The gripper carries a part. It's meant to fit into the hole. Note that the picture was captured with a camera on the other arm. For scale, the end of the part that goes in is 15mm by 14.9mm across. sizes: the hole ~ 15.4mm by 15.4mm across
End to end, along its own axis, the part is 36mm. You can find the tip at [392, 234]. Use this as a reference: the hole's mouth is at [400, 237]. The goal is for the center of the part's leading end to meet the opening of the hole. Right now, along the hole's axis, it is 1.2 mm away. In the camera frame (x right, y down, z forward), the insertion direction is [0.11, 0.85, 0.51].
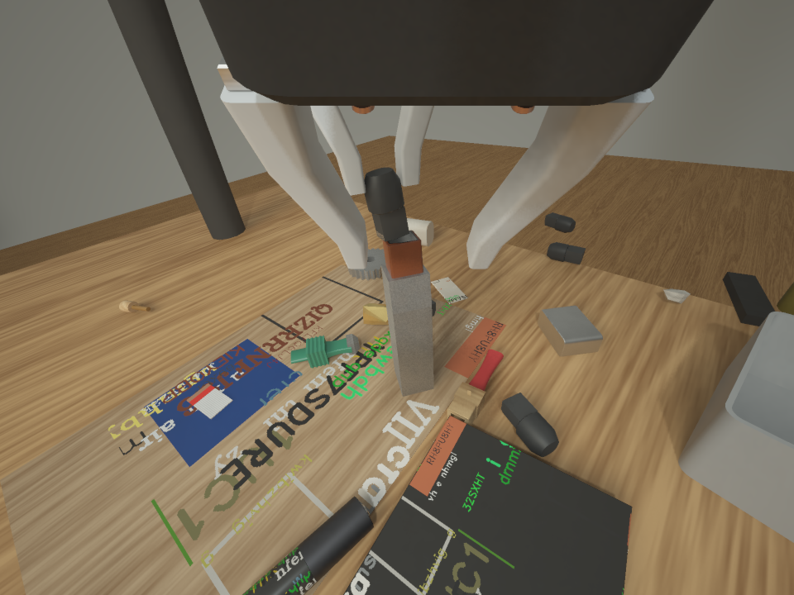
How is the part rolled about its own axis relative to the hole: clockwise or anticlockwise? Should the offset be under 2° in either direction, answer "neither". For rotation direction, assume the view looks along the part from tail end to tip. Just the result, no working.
Anticlockwise

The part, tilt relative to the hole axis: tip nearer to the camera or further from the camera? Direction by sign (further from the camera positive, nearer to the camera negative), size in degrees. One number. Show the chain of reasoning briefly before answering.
If it were straight, the part would be seen about 70° from end-on
It's seen about 65° from end-on
Its tail end leans 70 - 65 = 5° nearer to the camera, so its tip points further from the camera
Answer: 5

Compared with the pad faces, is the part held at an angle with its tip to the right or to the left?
Right

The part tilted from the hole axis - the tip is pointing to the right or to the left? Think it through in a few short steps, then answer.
Tip at [392, 234]
30 mm back along its center line: [381, 183]
If it were straight, that would be at [386, 181]
The difference has a component of 4.5 px to the left
At about 1.86 px/mm, that's 4.5 / 1.86 = 2.4 mm
Its tail end leans asin(2.4 / 30) = 5° that way, so its tip points to the right
Answer: Right

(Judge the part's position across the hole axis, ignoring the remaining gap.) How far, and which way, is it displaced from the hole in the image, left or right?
4.8 mm left

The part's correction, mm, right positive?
4.8 mm

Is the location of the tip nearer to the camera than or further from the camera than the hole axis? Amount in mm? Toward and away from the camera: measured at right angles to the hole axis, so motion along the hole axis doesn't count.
3.6 mm further
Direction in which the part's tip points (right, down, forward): [0.18, 0.79, 0.58]
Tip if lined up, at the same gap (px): [400, 235]
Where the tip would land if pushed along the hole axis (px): [392, 236]
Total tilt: 7°
